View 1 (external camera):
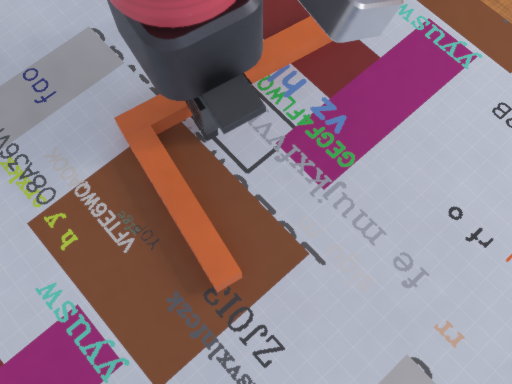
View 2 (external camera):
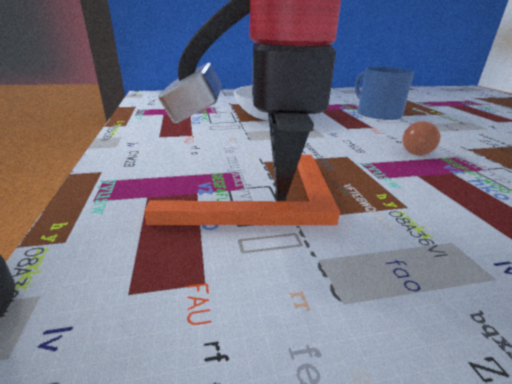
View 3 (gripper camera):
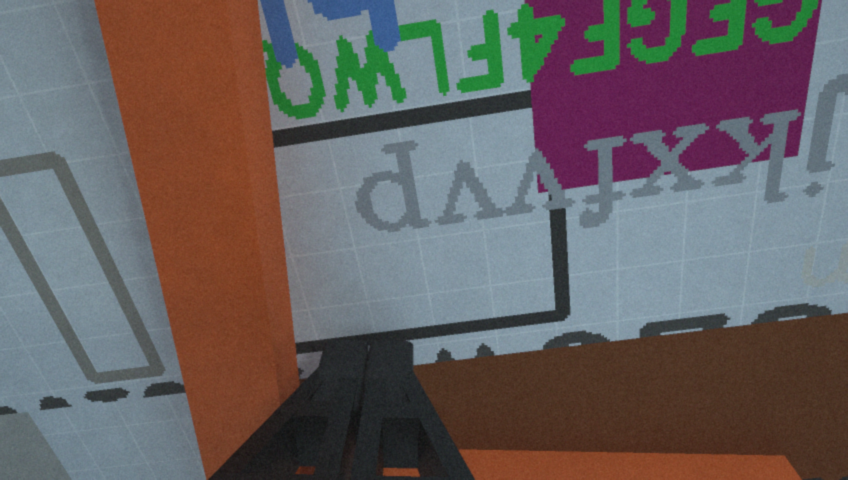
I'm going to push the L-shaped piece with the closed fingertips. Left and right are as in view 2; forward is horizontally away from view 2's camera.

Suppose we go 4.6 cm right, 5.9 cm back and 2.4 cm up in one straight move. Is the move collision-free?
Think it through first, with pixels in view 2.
Path of the gripper's tip: (280, 200) to (348, 215)
Height above the table: 0.5 cm to 2.9 cm
After 0.9 cm, a finger hits the L-shaped piece at (292, 201).
Answer: No
